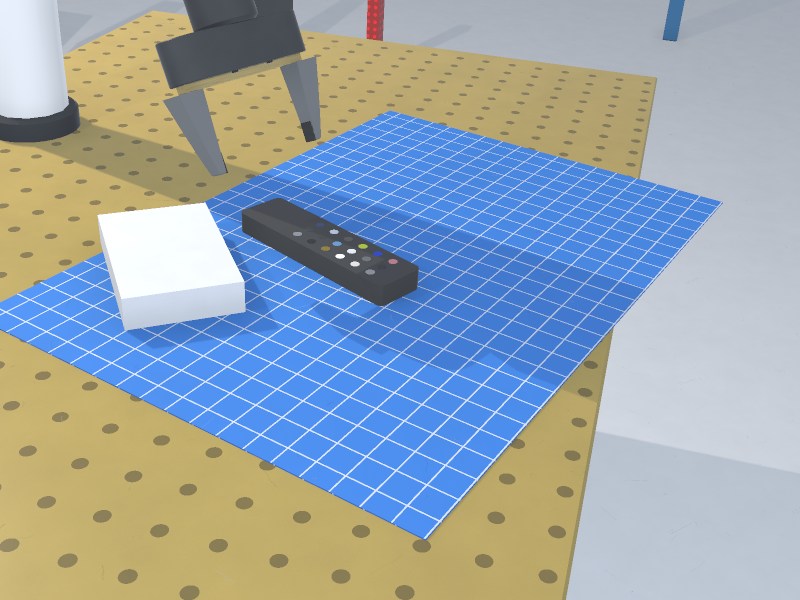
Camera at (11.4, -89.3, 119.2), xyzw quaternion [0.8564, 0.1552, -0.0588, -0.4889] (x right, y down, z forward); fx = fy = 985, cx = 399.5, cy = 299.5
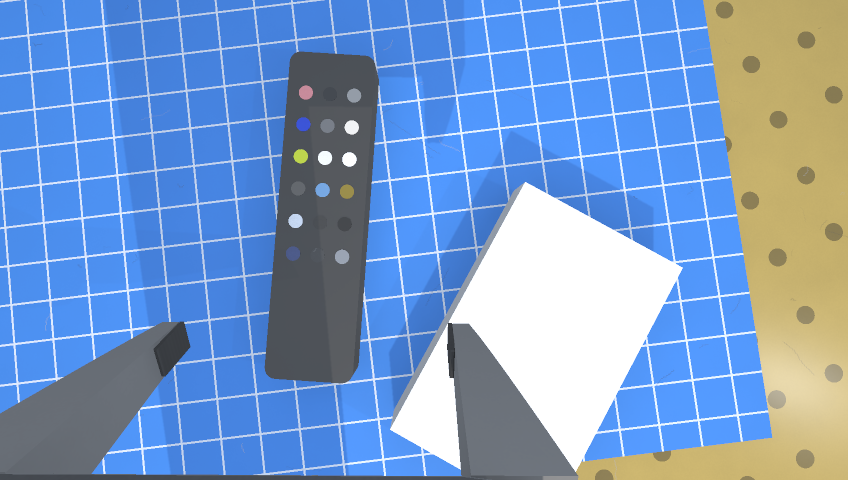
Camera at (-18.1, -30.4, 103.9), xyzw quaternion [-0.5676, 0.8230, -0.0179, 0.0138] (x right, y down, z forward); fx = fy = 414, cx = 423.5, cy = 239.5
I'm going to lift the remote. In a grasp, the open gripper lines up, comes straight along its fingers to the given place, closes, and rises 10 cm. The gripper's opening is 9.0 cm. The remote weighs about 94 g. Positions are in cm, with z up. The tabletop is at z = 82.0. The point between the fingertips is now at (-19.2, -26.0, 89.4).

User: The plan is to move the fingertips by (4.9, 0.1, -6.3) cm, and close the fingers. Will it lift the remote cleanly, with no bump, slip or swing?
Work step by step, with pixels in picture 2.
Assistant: Open fingertips: (226, 219) and (404, 220)
Their height above the table: 1.1 cm
Way in: clear.
The fingers overlap it by 0.9 cm from their tips.
Width at the pads: 4.2 cm
Once gripped, the pads press on it head-on.
Weight: about 94 g
Center of mass: (325, 216)
The pads can hold that.
Answer: Yes.
